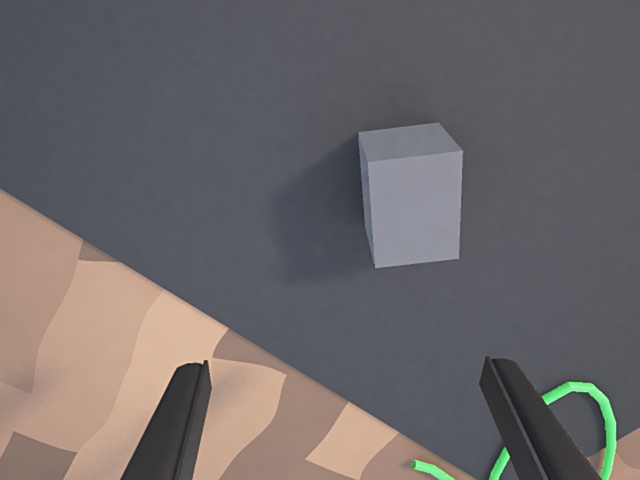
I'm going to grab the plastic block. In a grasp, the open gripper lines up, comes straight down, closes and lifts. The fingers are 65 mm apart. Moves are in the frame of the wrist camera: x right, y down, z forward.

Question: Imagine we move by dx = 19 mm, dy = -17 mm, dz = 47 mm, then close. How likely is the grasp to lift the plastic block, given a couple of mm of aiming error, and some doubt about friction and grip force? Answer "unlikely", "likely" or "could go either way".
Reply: unlikely

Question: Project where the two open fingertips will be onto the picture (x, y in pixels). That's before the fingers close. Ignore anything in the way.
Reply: (299, 282) and (491, 280)

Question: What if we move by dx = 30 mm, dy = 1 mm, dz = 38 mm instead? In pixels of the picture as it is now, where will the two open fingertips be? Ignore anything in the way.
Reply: (331, 344) and (534, 341)

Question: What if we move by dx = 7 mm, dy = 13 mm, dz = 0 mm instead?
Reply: (240, 428) and (511, 423)

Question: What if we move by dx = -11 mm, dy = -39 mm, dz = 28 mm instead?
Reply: (193, 216) and (412, 215)

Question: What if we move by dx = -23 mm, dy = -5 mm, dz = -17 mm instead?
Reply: (75, 374) and (398, 370)

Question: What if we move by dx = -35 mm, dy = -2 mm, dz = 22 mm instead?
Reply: (104, 345) and (333, 342)

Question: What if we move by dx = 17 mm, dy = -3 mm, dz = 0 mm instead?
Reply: (280, 363) and (550, 359)

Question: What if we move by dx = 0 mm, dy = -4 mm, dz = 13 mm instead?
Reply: (221, 346) and (465, 343)
